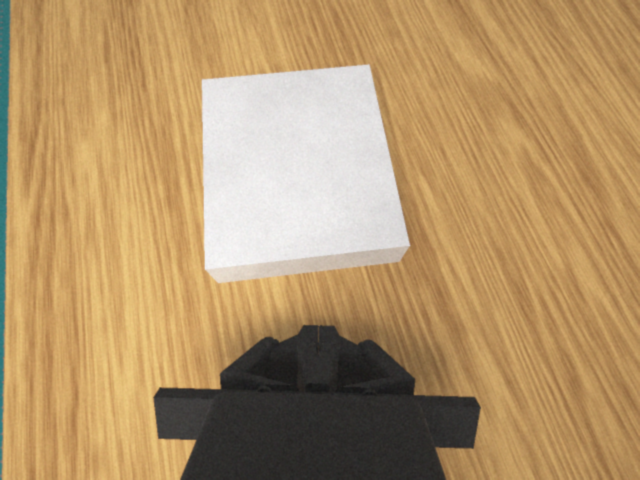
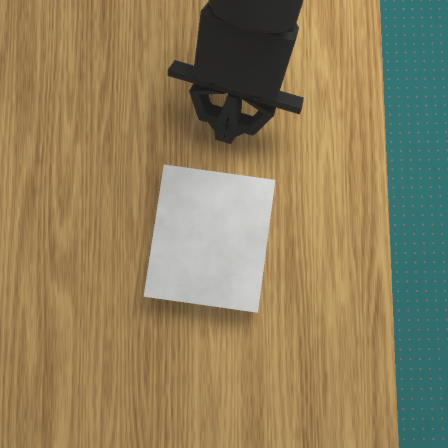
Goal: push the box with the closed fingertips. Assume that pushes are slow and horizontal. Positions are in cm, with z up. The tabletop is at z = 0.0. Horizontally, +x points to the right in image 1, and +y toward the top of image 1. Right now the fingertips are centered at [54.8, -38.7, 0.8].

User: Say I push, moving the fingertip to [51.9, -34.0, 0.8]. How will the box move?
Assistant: It slides, and turns clockwise by about 15° (seen from above).

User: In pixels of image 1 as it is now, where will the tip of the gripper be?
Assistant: [259, 244]

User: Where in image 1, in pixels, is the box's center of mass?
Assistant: [297, 168]

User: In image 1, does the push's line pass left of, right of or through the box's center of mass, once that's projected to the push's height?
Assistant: Left of it

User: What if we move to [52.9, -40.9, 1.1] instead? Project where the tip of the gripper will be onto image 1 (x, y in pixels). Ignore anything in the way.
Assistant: [272, 392]

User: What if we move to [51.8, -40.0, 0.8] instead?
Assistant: [250, 370]
